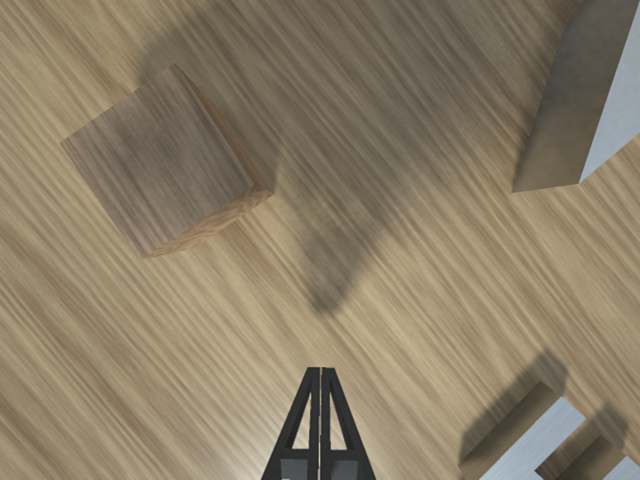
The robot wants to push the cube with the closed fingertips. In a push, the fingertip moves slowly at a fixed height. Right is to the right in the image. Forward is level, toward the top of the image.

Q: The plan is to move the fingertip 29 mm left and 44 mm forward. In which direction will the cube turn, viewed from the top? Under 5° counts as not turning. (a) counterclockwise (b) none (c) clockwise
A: b
